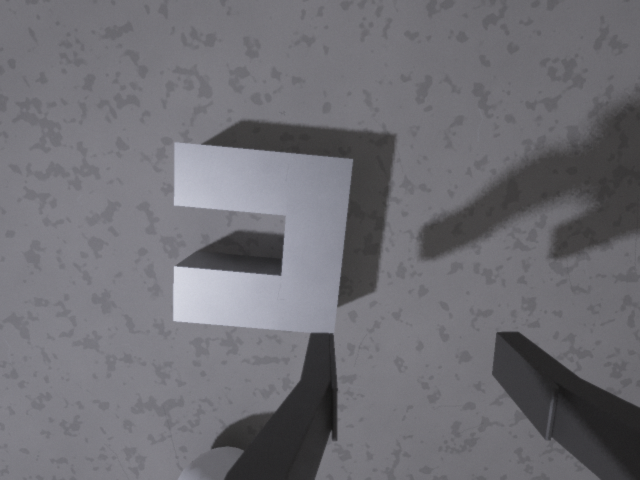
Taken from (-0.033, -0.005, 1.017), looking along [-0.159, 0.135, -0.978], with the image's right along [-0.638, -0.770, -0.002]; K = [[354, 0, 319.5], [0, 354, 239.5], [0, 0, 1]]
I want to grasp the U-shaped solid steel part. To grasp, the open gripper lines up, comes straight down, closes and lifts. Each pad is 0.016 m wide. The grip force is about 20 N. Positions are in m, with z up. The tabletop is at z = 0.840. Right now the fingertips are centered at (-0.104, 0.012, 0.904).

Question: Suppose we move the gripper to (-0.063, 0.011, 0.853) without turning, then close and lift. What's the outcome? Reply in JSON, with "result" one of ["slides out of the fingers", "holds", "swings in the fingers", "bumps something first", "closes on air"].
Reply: {"result": "holds"}
